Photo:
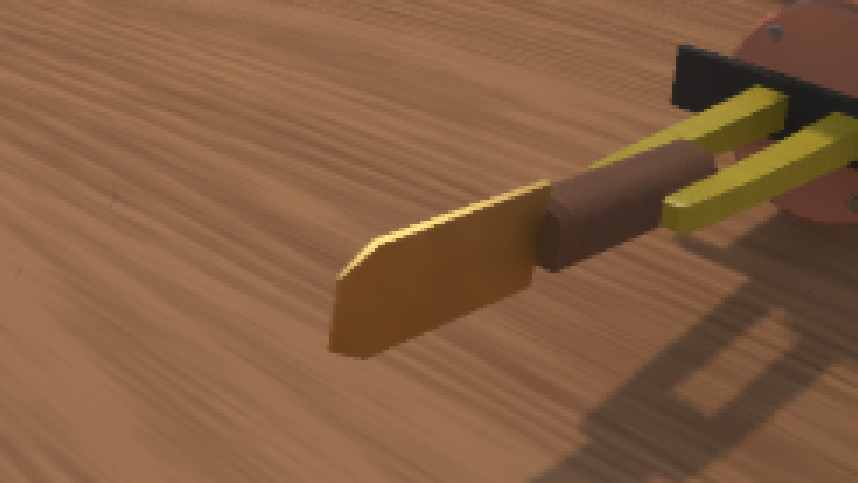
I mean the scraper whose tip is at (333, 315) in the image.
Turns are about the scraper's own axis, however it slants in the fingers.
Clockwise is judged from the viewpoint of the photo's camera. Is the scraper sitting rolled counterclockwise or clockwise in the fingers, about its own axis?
clockwise
